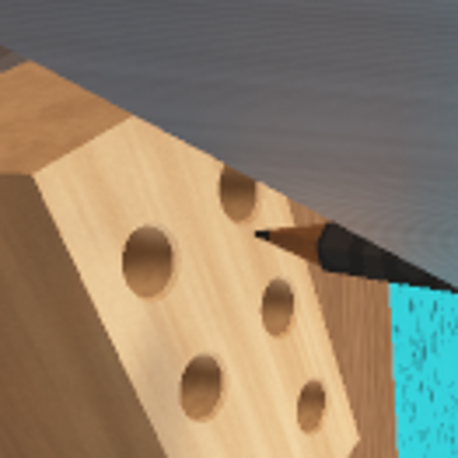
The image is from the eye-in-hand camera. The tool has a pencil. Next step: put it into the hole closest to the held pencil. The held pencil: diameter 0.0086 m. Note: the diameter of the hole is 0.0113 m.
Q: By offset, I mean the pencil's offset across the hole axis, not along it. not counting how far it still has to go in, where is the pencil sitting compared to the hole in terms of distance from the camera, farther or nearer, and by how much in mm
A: nearer, 3.5 mm
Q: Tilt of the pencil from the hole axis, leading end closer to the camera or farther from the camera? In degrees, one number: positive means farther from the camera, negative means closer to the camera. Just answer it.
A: +2
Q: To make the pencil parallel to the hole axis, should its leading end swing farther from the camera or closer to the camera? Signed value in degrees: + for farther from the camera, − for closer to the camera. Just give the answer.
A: -2
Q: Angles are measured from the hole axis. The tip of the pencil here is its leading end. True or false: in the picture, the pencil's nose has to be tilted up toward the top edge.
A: False
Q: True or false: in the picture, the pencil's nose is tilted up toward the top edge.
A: True
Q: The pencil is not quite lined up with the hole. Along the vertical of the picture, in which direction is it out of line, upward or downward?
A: Upward
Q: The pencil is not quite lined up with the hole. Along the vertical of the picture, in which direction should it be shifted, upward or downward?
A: Downward
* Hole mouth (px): [152, 262]
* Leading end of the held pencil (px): [255, 233]
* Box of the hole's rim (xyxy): [125, 226, 177, 297]
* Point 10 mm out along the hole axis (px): [213, 267]
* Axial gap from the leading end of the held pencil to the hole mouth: 18.9 mm
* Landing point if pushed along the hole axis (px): [137, 224]
